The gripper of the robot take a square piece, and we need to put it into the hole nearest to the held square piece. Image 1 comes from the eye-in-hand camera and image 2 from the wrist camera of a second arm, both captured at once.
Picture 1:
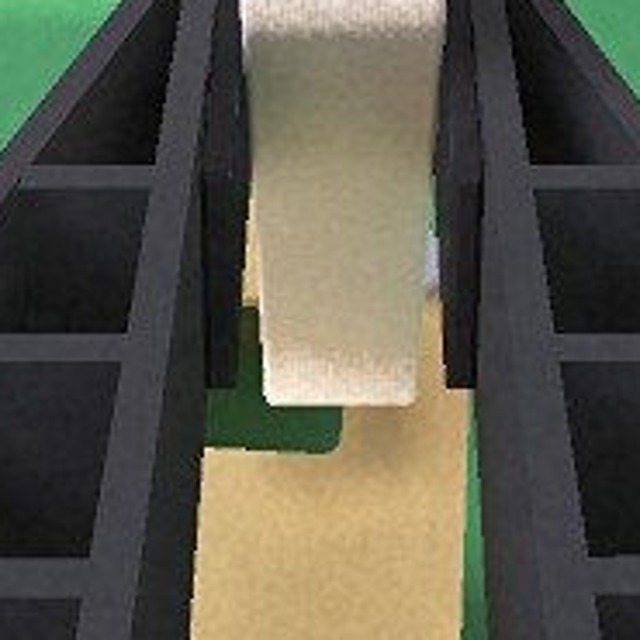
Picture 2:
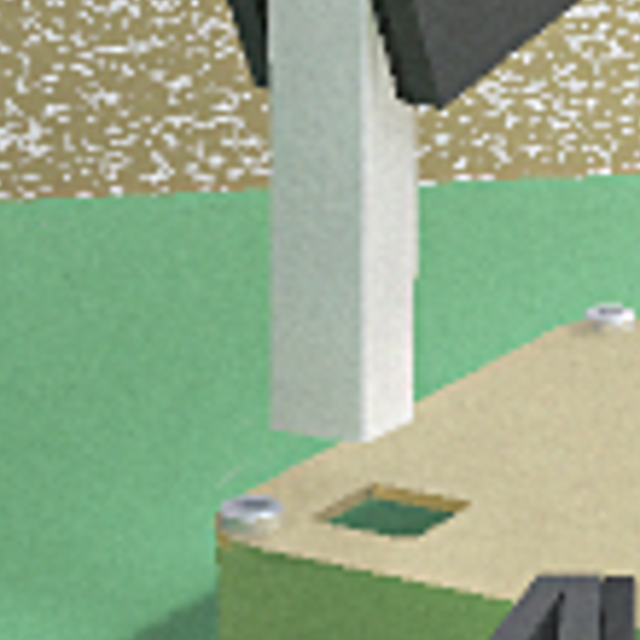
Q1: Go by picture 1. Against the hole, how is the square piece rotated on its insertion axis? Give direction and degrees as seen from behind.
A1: Anticlockwise 4°

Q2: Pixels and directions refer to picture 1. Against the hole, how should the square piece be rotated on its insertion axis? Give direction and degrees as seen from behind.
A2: Clockwise 4°

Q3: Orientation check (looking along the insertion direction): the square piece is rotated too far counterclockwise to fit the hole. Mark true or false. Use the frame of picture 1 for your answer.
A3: True

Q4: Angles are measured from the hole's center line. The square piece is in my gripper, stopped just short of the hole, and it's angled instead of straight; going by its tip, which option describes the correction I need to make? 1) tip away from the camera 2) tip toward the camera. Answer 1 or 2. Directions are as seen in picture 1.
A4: 2

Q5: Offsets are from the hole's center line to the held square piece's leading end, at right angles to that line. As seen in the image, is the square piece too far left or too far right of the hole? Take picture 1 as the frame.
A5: Too far right

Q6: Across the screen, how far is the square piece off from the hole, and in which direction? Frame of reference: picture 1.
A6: 6 mm to the right

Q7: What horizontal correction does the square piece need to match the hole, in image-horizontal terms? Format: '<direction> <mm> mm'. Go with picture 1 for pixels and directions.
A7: left 6 mm

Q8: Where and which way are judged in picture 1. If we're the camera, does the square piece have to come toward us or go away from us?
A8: away from us

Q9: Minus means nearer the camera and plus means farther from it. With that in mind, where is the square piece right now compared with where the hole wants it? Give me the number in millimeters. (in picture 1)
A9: -1 mm
